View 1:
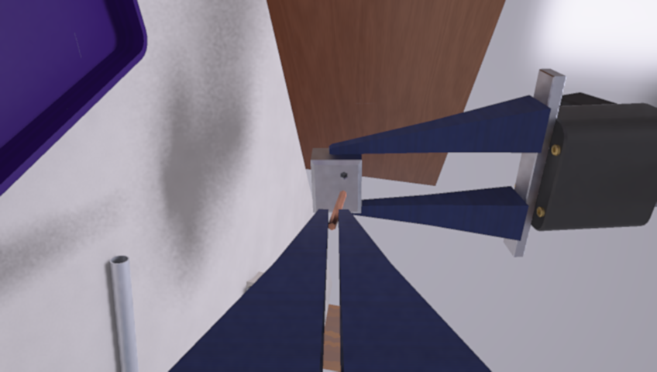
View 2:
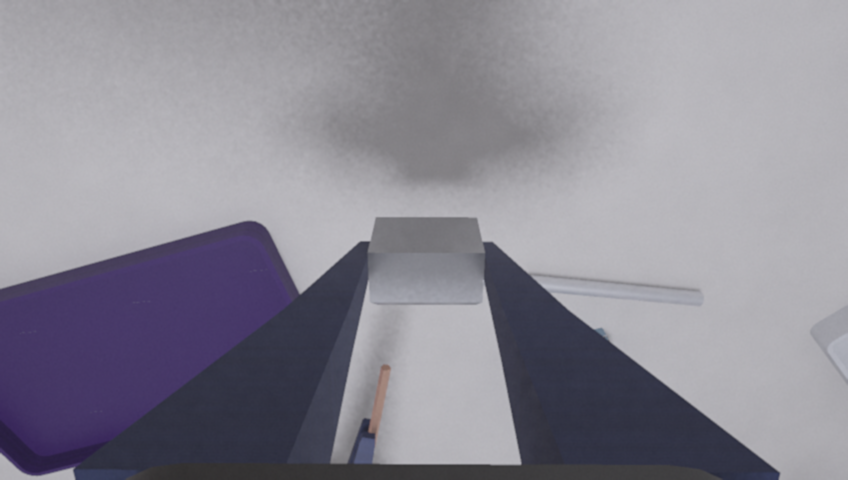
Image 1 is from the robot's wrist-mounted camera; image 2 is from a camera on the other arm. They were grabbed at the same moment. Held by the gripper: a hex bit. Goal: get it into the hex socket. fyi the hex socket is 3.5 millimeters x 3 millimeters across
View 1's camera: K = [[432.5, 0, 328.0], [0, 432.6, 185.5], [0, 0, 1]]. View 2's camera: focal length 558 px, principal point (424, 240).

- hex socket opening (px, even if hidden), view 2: (399, 292)
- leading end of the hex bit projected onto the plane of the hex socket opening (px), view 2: (383, 292)

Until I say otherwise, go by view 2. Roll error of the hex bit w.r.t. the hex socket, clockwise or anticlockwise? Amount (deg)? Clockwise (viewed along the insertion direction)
Unclear from this view: somewhere between 11 degrees clockwise and 25 degrees anticlockwise. I'd look again from closer, or from another side.

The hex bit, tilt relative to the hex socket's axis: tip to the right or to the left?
right

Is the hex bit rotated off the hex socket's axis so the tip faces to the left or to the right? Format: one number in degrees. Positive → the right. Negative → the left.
10
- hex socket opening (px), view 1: (344, 175)
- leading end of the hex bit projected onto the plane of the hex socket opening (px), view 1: (343, 167)
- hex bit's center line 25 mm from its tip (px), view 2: (374, 426)
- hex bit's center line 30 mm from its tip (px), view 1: (333, 221)
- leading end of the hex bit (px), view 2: (386, 367)
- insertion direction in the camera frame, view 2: [0.00, -0.91, -0.41]
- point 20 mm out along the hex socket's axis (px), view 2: (400, 353)
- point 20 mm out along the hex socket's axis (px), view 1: (343, 196)
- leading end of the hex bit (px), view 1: (343, 193)

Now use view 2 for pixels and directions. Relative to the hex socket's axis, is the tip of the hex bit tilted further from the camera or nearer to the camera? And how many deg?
nearer, 7 degrees

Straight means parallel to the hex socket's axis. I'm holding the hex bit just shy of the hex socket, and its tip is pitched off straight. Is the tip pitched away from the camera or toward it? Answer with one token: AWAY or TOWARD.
TOWARD
